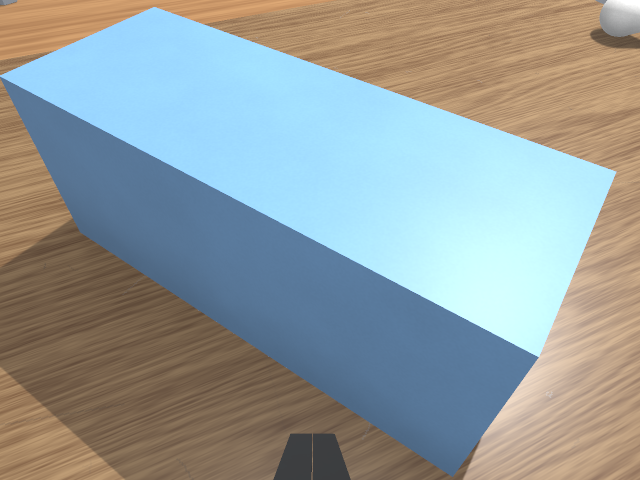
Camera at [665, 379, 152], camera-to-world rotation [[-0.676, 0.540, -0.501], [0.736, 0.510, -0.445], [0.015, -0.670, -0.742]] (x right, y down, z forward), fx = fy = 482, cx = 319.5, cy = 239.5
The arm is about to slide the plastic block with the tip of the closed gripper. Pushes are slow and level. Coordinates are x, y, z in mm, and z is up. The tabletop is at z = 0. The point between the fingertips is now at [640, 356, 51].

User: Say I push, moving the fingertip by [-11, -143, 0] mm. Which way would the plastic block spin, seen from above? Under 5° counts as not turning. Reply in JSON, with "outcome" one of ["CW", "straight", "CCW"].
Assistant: {"outcome": "straight"}

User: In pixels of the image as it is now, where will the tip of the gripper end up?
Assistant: [33, 132]
